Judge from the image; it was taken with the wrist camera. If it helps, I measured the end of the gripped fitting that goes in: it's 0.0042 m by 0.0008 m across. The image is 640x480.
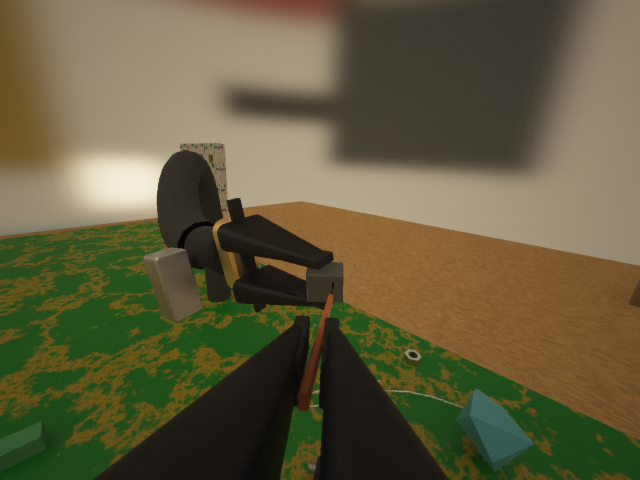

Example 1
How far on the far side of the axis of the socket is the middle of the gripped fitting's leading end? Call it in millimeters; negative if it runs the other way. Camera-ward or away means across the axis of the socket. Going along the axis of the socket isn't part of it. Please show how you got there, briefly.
Leading end at x=332, y=292, socket at x=332, y=285
Gap along the axis ≈ 4.6 mm
Pushed straight in, it lands at x=332, y=287
Its miss has a component of 1.9 px farther from the camera
Scale that way ≈ 1.36 px/mm
Offset = 1.9 / 1.36 = 1.4 mm
=> +1.4
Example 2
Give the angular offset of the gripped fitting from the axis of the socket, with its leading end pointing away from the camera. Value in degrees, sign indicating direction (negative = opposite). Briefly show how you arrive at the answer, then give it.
Leading end at x=332, y=292
50 mm back along its center line: x=317, y=348
If it were straight, that would be at x=329, y=364
The difference has a component of 13.2 px closer to the camera
At about 1.74 px/mm, that's 13.2 / 1.74 = 7.6 mm
Its rear end leans asin(7.6 / 50) = 9° that way, so its leading end points farther from the camera
=> +9
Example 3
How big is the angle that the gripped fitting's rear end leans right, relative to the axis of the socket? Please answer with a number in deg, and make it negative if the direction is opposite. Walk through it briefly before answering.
Leading end at x=332, y=292
50 mm back along its center line: x=317, y=348
If it were straight, that would be at x=329, y=364
The difference has a component of 12.3 px left
At about 2.42 px/mm, that's 12.3 / 2.42 = 5.1 mm
Its rear end leans asin(5.1 / 50) = 6° that way, so its leading end points right
=> -6
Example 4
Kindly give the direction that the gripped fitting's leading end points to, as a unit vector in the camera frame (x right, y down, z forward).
[0.17, -0.27, 0.95]
